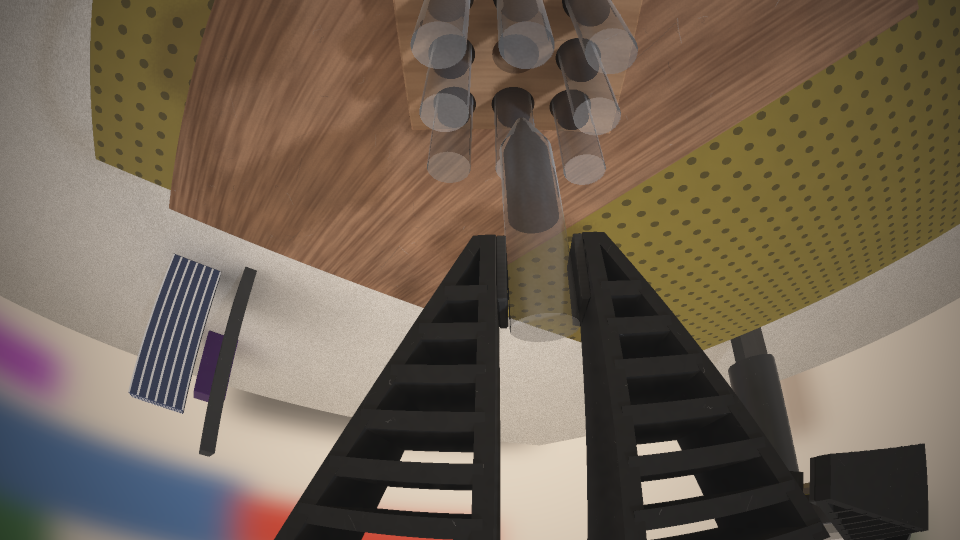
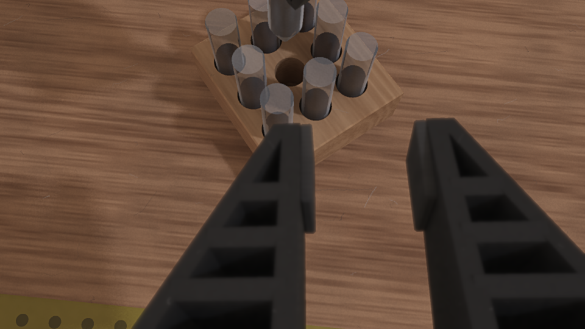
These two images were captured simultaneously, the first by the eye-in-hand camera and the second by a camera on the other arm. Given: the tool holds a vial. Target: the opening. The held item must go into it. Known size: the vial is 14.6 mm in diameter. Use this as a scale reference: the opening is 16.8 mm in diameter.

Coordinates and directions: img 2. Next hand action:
Move the vial 2.7 mm right and 2.1 mm to the far side. Then push it straight in.
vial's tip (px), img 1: [521, 122]
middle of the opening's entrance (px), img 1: [515, 54]
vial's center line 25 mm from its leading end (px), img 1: [529, 181]
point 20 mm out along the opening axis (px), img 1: [518, 83]
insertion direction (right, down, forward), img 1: [0.01, -0.85, 0.53]
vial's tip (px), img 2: [284, 38]
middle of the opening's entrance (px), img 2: [290, 71]
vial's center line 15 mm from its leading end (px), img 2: [285, 19]
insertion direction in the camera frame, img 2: [-0.01, 0.29, 0.96]
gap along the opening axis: 36.5 mm
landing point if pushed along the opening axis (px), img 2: [285, 75]
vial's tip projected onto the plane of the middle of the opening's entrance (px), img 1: [515, 62]
